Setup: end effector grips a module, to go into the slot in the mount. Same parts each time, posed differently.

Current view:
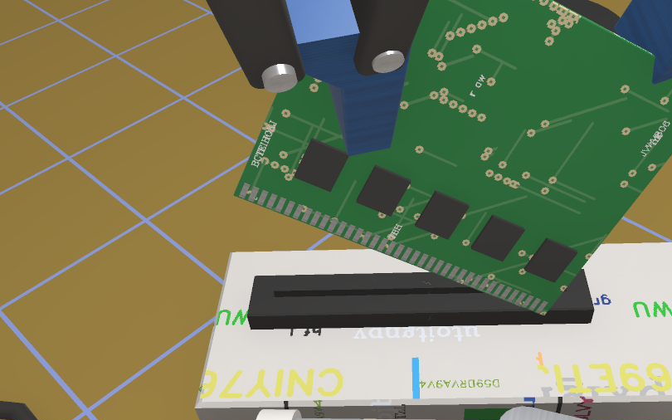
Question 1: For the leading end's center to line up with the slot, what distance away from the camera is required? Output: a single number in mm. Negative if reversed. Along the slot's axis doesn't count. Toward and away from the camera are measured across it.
14.7
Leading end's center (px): x=398, y=258
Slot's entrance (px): x=418, y=291
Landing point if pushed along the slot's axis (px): x=401, y=335

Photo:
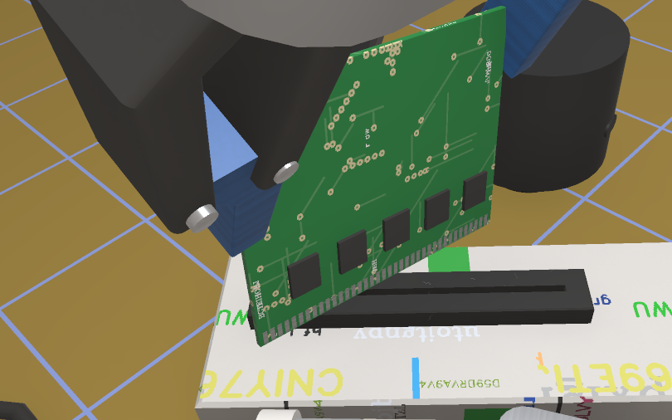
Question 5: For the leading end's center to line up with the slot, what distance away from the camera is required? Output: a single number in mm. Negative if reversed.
-0.5
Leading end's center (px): x=385, y=277
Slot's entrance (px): x=418, y=291
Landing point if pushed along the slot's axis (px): x=386, y=290

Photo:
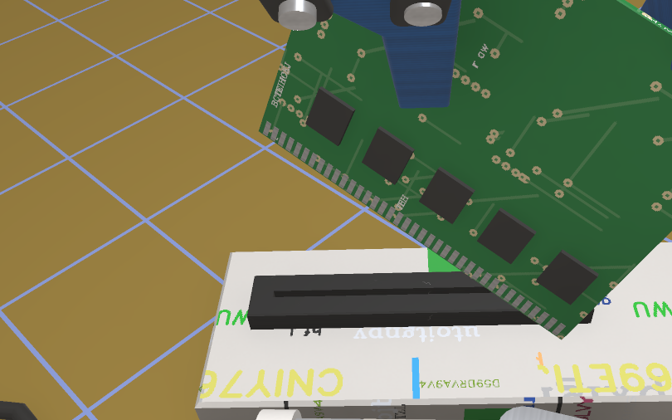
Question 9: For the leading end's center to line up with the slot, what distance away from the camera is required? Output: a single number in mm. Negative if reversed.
17.2
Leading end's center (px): x=408, y=232
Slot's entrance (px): x=418, y=291
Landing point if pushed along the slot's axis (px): x=410, y=342

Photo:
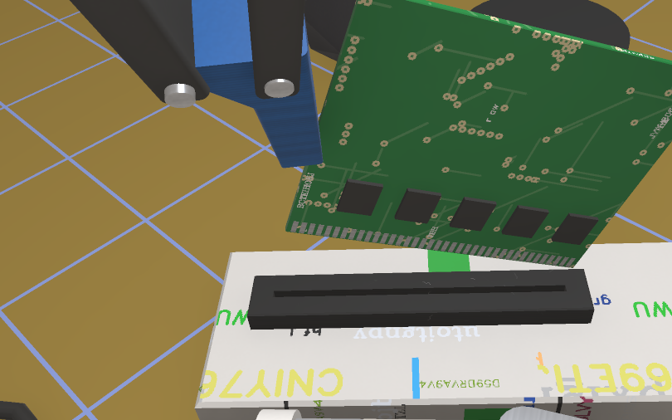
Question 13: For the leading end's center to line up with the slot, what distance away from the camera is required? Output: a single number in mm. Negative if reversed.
0.1
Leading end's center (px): x=438, y=249
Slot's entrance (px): x=418, y=291
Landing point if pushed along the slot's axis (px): x=437, y=291

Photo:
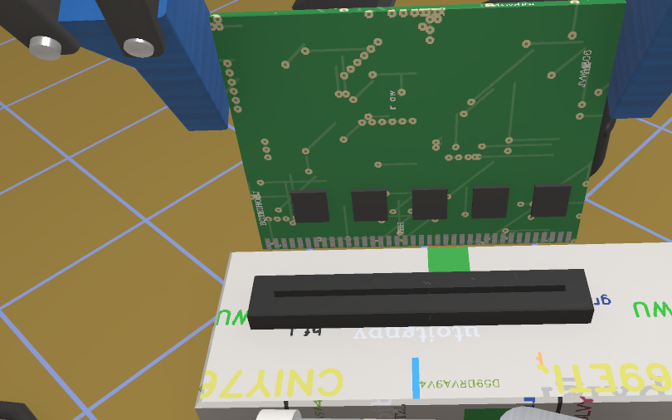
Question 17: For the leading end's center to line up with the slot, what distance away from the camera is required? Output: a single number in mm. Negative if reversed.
0.0
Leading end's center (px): x=417, y=244
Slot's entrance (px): x=418, y=291
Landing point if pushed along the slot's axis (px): x=418, y=291

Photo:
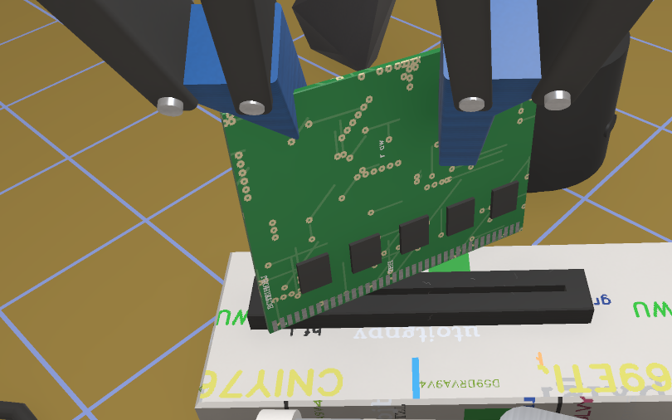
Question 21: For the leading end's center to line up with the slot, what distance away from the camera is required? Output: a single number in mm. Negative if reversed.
-3.4
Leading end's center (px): x=403, y=277
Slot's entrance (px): x=418, y=291
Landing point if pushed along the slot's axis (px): x=403, y=282

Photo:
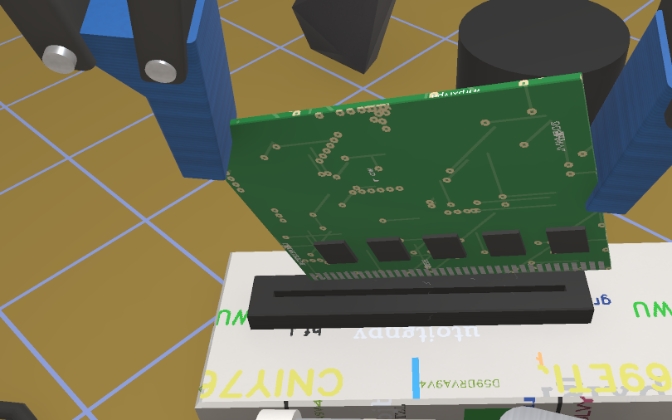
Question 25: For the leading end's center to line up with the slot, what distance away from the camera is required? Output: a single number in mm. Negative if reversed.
3.4
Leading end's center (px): x=449, y=273
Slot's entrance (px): x=418, y=291
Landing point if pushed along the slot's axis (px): x=448, y=301
